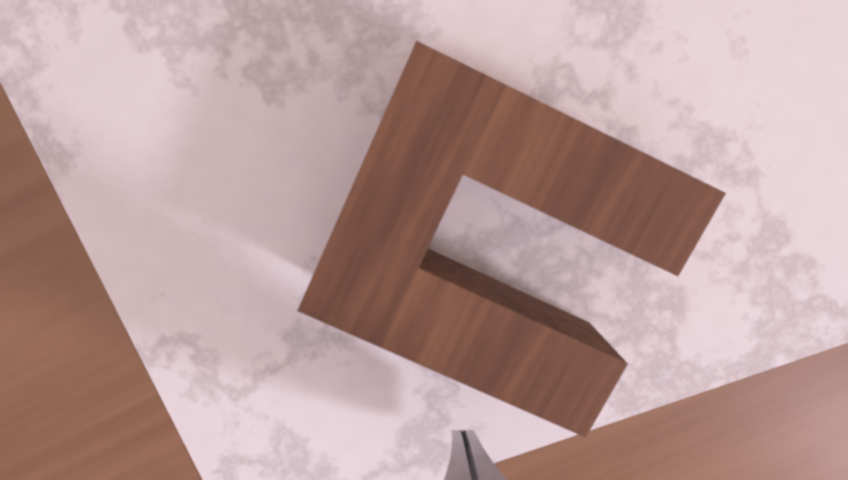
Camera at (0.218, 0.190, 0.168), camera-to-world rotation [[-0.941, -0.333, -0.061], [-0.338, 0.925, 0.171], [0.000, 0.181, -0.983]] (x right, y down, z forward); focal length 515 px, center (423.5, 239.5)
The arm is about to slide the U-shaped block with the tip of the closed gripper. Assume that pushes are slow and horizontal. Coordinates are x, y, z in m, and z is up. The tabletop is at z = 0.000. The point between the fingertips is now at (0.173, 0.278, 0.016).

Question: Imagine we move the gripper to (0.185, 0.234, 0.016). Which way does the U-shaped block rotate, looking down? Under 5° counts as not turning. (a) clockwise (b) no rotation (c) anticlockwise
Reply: b
